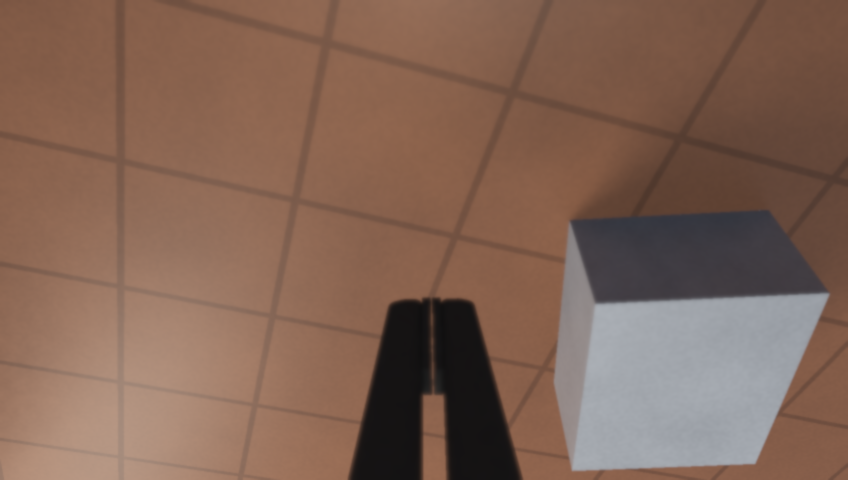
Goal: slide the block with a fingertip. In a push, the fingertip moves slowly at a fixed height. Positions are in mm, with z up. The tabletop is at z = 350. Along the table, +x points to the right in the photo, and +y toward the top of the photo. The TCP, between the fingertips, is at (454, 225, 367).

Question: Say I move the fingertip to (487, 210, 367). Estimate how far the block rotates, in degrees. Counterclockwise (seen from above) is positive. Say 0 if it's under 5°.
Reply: 0

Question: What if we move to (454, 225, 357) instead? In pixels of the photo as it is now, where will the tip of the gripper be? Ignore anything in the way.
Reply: (430, 269)

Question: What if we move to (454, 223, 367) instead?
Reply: (431, 318)
